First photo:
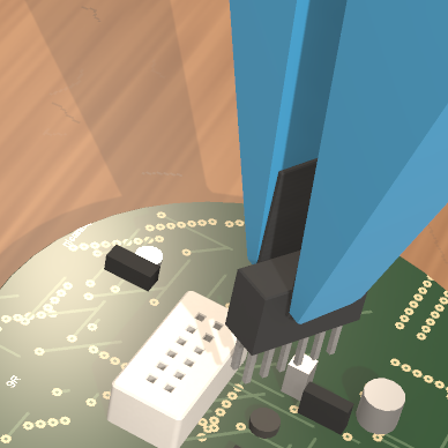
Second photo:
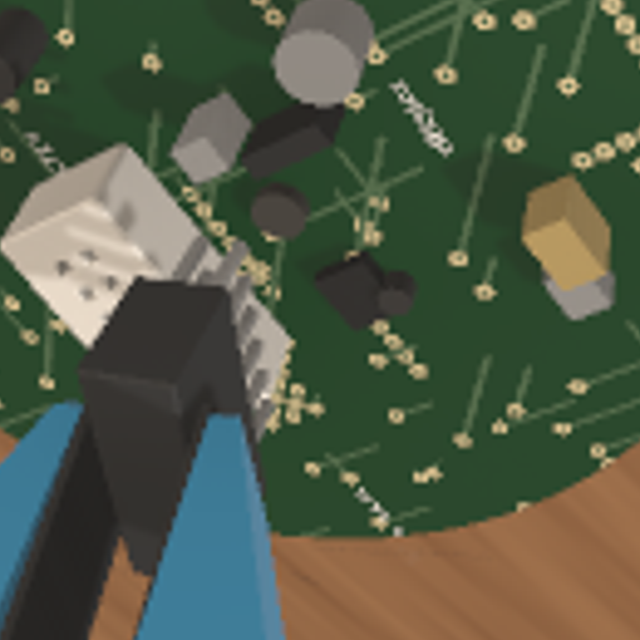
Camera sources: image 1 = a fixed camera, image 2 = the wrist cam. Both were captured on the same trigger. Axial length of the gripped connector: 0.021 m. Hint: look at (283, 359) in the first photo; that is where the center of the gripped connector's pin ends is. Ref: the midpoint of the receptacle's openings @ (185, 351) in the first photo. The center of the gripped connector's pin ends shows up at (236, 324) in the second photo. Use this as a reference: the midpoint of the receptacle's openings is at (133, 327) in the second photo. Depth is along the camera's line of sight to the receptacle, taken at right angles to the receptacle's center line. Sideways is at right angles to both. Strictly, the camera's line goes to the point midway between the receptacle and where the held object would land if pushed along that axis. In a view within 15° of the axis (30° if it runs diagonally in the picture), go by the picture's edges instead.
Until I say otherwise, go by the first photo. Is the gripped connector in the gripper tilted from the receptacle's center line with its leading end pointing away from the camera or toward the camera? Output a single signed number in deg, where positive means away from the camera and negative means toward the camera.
-4.7

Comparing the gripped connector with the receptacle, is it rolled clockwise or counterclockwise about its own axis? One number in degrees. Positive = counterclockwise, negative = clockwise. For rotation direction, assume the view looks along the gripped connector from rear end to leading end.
-29.6

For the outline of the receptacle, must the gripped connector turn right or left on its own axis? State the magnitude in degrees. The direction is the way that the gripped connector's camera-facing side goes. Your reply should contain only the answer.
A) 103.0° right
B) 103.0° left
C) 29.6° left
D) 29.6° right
D

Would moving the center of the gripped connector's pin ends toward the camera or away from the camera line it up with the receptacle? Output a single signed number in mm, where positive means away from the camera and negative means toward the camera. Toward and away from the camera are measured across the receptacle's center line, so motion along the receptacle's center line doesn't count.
+4

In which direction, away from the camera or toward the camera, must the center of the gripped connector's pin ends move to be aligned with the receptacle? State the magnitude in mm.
away, 4 mm
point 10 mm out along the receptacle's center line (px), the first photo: (193, 312)
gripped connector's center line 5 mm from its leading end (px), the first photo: (288, 338)
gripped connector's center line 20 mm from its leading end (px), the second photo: (154, 479)
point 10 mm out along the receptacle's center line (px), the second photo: (100, 397)
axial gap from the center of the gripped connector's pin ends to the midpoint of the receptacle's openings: 8 mm
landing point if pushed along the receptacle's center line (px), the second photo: (260, 264)
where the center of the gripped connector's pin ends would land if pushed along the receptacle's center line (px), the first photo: (274, 392)

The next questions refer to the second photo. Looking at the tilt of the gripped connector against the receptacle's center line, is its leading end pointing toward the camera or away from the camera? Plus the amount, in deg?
away, 1.3°
